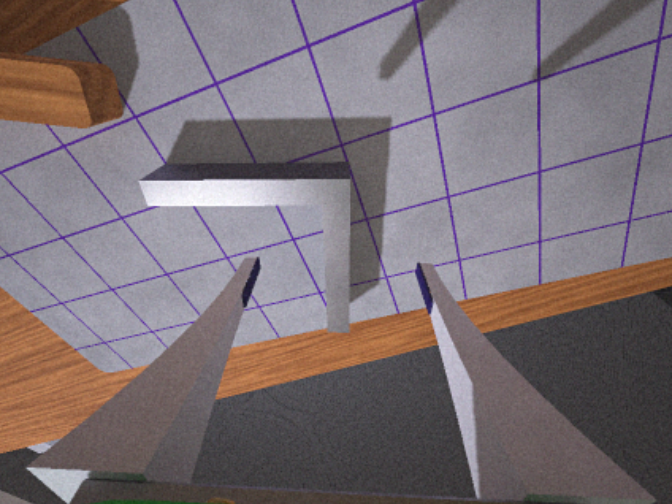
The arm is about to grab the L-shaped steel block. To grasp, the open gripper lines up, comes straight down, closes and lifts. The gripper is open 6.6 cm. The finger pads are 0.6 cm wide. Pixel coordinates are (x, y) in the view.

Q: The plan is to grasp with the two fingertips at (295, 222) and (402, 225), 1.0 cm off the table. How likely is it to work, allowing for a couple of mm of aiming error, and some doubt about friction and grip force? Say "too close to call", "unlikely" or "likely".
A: likely
